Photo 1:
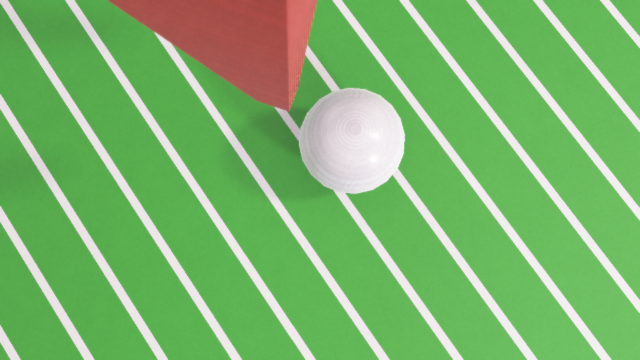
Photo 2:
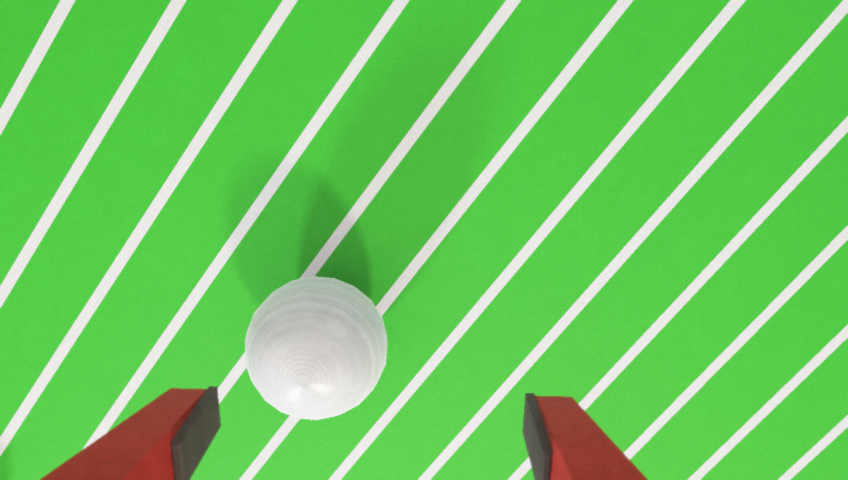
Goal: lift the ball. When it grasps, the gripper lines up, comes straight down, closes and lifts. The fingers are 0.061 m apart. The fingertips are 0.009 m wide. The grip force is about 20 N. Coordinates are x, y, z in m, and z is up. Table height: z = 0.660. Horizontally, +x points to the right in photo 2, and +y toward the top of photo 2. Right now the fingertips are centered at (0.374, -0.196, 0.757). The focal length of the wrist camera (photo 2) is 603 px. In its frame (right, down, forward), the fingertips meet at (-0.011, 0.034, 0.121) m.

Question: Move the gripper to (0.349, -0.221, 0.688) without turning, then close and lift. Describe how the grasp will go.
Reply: It's held firmly, and lifts cleanly.
